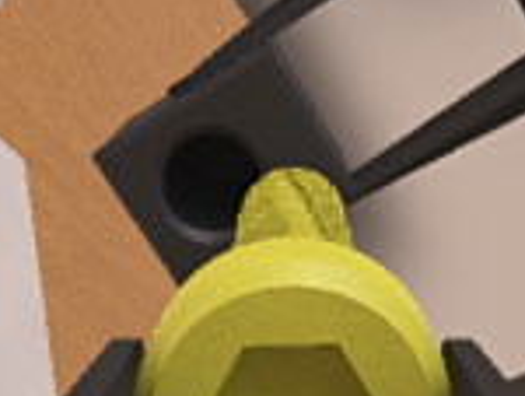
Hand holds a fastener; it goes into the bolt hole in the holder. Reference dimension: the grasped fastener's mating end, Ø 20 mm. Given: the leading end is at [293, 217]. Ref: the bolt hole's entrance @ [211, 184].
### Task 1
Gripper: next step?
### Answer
Move the fastener 16.9 mm left and 2.0 mm up in the image. Then guide it straight in.
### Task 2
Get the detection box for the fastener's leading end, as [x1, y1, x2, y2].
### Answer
[246, 170, 339, 263]
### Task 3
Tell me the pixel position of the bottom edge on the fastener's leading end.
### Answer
[293, 263]
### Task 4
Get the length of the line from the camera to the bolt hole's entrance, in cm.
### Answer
25.0 cm
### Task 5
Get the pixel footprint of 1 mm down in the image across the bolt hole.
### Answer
4.7
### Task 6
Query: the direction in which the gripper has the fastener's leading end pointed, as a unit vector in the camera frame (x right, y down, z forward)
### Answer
[-0.02, -0.28, 0.96]
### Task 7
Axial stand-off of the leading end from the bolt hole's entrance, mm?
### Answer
Unclear from nearly end-on: about 13 to 39 mm. A side view would help.
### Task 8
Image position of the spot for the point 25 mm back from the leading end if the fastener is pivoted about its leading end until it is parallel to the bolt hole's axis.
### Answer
[295, 246]
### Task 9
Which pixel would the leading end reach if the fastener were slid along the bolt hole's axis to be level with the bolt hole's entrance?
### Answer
[291, 193]
